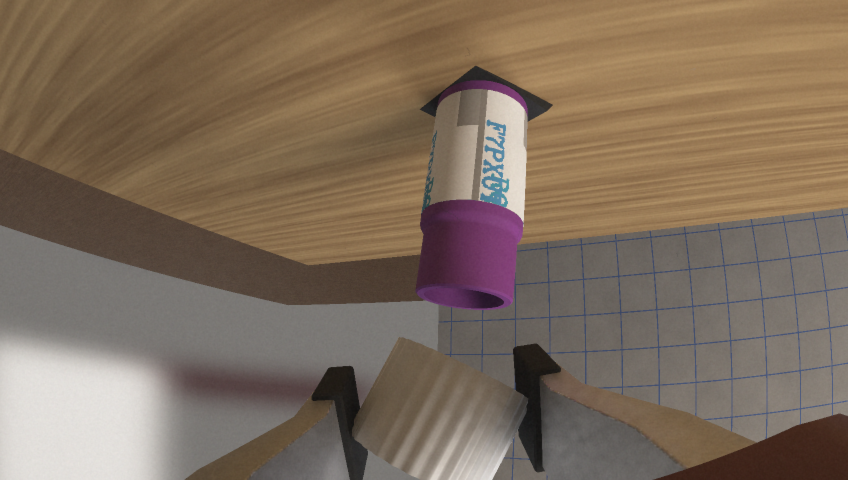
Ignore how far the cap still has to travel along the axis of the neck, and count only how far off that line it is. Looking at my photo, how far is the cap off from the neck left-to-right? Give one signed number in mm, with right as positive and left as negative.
+2.3 mm
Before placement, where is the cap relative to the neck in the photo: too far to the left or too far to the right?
It's too far to the right.
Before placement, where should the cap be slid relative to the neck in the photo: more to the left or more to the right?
It should be slid more to the left.
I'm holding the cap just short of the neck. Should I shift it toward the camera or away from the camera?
I should shift it away from the camera.
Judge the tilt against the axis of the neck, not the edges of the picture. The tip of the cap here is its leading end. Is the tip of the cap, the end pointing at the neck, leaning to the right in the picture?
Yes
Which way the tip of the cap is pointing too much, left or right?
It points too much to the right.
